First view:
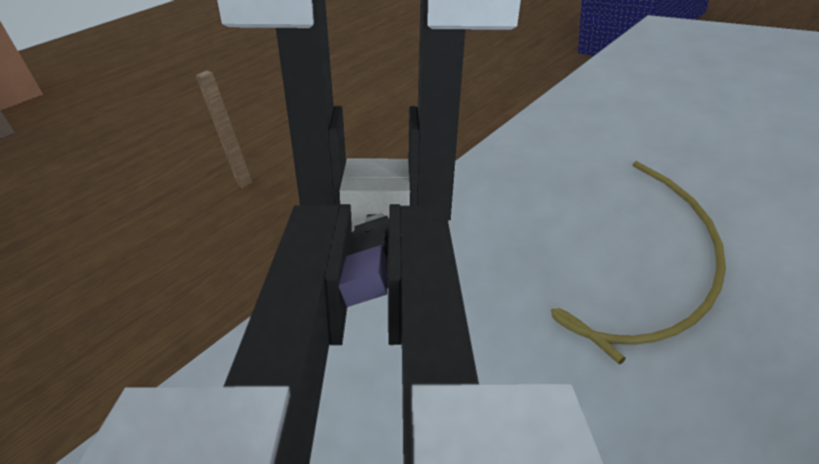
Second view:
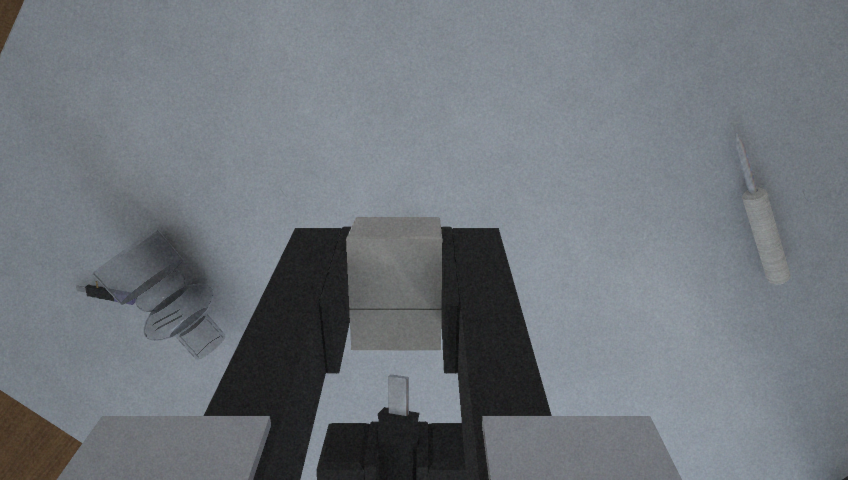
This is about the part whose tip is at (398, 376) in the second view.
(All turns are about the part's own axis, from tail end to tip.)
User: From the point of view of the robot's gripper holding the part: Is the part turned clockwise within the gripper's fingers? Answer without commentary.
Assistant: no
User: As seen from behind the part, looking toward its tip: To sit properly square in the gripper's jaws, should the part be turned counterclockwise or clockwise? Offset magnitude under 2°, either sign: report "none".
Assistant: clockwise
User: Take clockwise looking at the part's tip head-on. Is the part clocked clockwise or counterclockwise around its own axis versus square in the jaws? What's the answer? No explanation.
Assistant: clockwise
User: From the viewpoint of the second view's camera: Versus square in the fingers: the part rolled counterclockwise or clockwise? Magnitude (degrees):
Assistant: clockwise, 19°
